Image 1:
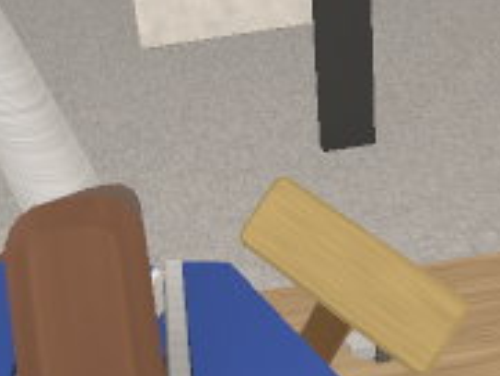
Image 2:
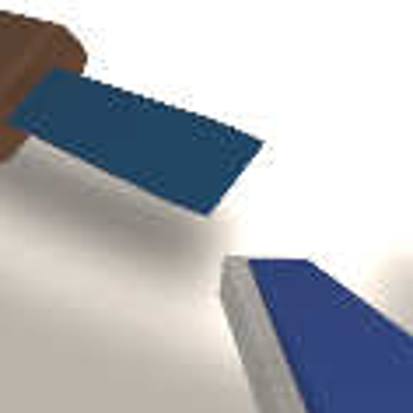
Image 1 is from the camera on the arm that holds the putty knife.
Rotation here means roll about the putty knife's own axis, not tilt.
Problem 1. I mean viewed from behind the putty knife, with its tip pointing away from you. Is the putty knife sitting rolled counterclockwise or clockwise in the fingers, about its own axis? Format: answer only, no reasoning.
Counterclockwise
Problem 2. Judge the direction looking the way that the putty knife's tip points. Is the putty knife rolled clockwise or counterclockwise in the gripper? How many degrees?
8.3 deg counterclockwise
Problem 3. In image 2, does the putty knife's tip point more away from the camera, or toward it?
Toward
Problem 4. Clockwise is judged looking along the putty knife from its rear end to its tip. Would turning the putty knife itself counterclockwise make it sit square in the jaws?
No
